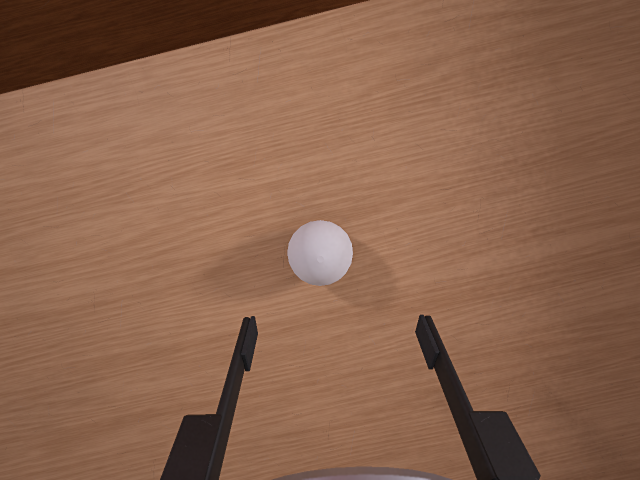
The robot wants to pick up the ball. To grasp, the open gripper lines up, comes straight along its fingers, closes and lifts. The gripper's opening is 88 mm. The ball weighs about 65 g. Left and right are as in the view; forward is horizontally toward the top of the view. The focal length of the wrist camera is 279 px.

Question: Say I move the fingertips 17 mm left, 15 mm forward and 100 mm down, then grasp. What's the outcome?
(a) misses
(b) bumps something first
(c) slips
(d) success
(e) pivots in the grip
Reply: d

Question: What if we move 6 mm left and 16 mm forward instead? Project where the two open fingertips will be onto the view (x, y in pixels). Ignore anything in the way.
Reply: (245, 296) and (407, 294)

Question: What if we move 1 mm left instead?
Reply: (254, 324) and (414, 323)

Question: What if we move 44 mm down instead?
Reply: (270, 297) and (395, 296)
